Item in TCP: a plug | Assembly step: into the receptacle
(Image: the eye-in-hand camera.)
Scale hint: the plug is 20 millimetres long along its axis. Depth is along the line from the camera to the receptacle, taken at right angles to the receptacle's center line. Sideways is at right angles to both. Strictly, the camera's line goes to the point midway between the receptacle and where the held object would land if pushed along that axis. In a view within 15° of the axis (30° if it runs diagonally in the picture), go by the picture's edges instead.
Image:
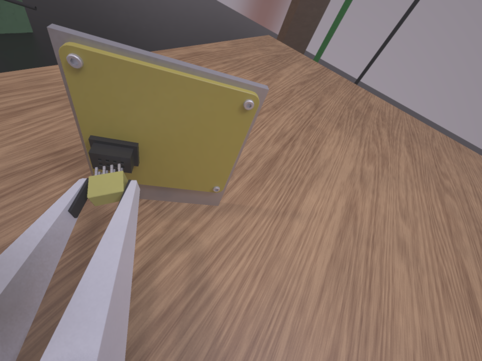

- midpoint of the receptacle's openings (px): x=111, y=163
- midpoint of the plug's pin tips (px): x=109, y=168
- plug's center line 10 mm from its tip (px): x=109, y=183
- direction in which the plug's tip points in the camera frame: [-0.33, -0.78, 0.54]
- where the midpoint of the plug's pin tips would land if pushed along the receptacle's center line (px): x=111, y=163
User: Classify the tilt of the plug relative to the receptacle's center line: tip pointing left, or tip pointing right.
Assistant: left
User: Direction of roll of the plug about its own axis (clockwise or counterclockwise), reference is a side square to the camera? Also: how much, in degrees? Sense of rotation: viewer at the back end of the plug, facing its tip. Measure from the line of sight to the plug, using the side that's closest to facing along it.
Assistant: 19 deg counterclockwise
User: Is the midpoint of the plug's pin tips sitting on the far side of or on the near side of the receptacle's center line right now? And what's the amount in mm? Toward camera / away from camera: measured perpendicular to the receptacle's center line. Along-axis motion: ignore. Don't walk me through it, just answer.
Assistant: 0.0 mm
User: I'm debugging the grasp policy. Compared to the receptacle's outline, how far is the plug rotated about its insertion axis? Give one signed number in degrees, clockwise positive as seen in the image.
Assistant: -12°
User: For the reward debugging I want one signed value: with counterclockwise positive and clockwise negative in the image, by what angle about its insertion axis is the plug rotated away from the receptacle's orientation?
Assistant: 12°
